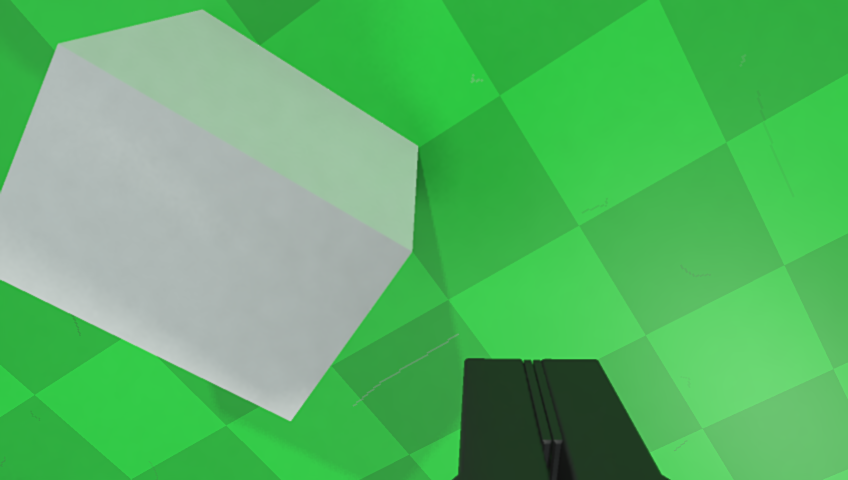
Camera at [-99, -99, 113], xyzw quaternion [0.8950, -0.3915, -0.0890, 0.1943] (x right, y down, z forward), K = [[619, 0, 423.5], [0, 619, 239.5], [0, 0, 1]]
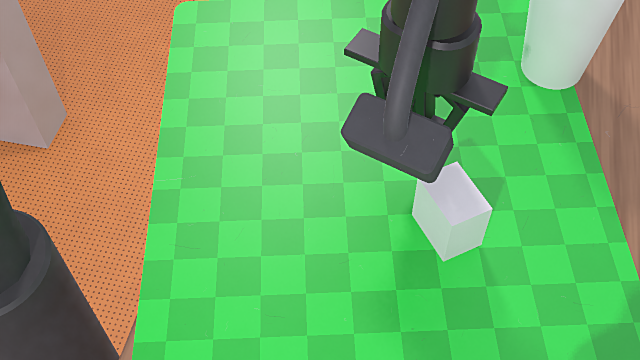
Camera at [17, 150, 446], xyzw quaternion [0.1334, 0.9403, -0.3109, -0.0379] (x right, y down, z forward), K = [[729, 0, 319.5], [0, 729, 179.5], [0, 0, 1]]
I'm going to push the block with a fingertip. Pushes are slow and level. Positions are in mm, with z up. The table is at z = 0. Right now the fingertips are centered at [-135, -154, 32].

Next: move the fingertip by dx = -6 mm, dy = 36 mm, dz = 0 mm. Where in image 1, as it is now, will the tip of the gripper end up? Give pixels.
[332, 276]

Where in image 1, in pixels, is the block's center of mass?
[241, 193]

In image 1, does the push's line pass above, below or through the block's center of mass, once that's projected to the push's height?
Through it

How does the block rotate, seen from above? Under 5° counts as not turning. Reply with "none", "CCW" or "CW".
none

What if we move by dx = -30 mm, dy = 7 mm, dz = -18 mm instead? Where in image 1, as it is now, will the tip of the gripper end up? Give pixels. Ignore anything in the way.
[383, 400]

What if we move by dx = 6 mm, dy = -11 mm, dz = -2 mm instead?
[602, 396]
